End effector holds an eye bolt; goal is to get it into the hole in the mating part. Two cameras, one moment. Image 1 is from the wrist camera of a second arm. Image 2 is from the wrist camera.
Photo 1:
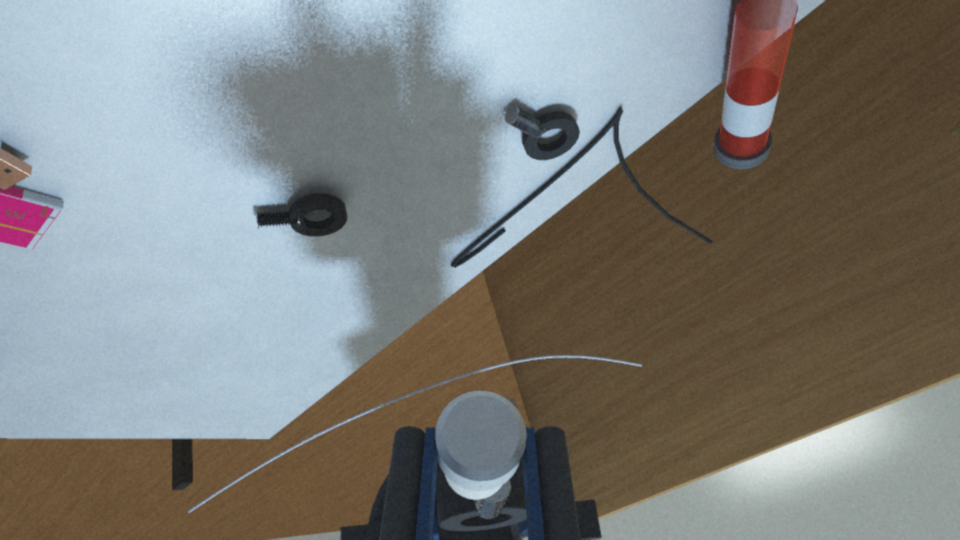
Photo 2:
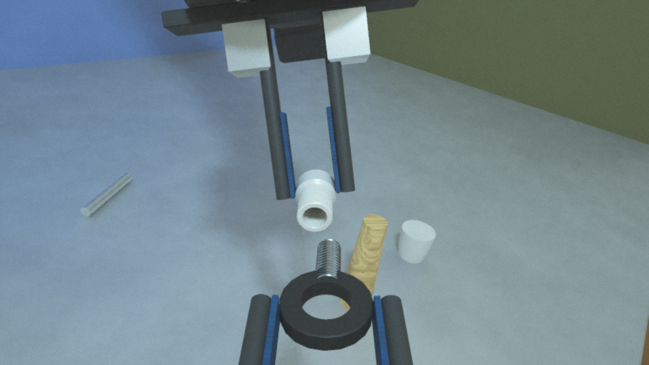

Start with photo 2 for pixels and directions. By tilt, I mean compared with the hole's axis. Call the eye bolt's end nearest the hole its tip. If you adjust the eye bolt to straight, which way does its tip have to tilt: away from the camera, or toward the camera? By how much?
Toward the camera, 2 degrees
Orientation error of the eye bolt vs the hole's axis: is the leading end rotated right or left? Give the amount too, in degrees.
2 degrees right
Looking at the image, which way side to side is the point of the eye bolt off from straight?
Right
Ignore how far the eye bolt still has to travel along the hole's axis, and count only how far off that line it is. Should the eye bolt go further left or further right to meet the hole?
left
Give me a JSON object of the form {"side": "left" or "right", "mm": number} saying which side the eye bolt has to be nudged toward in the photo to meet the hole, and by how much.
{"side": "left", "mm": 5.2}
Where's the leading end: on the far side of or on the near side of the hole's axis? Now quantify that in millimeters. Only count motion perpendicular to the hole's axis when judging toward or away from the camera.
0.3 mm to the near side
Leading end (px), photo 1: (494, 484)
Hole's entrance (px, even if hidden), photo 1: (475, 466)
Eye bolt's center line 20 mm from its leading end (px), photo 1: (486, 505)
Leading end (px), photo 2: (329, 248)
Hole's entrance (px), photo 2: (314, 217)
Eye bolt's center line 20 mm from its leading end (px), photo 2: (327, 290)
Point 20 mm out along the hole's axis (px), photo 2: (313, 253)
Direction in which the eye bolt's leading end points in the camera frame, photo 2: [0.04, -0.47, 0.88]
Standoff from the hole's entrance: 17.6 mm
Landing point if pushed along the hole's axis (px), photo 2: (328, 217)
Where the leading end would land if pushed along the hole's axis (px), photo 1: (500, 465)
